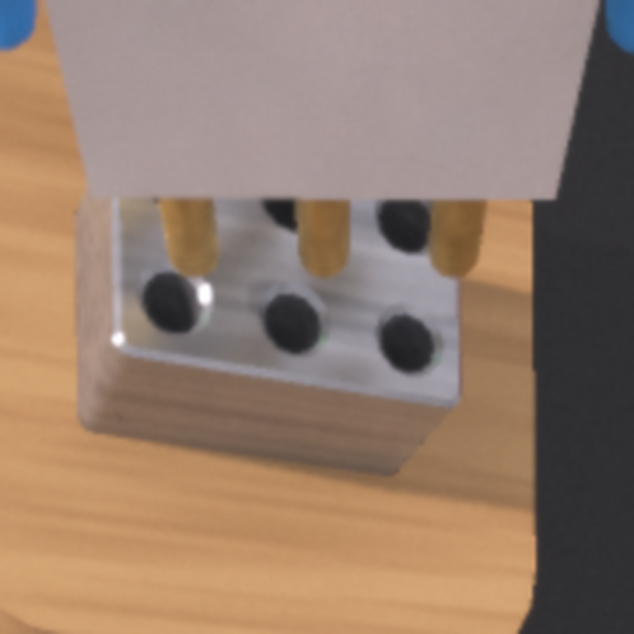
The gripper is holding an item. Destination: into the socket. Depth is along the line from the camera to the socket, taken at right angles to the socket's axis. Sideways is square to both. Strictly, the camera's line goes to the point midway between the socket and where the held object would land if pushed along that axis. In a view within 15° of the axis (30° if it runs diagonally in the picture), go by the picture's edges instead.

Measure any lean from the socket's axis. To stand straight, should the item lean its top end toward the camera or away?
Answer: away
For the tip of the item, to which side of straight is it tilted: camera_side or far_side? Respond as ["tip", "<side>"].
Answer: ["tip", "far_side"]
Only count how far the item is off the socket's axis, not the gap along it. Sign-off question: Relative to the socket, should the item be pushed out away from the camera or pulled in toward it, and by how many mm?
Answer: In toward the camera, 0.9 mm
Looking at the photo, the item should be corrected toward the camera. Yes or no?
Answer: Yes
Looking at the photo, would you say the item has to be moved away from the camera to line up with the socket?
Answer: No
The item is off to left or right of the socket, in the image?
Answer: Left
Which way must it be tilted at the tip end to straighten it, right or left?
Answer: left
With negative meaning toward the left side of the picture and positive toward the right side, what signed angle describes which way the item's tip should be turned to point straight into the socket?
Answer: -15.9°
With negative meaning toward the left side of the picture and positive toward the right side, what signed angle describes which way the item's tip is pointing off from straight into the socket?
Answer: +15.9°
